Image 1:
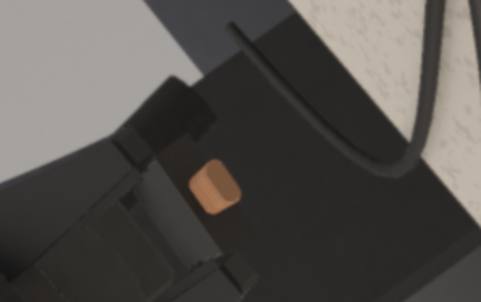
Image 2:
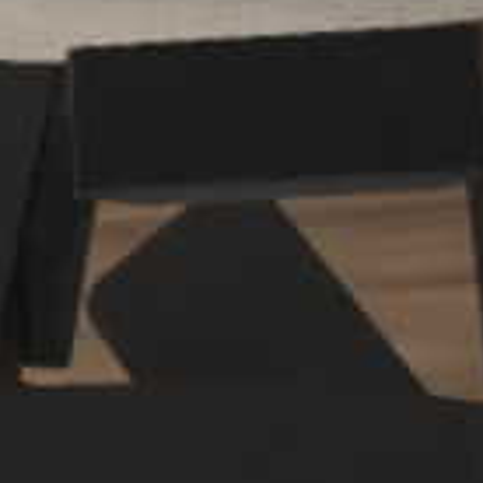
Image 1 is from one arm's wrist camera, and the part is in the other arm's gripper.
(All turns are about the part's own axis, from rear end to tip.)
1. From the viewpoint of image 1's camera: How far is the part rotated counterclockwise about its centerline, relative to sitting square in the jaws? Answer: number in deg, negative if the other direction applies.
-5
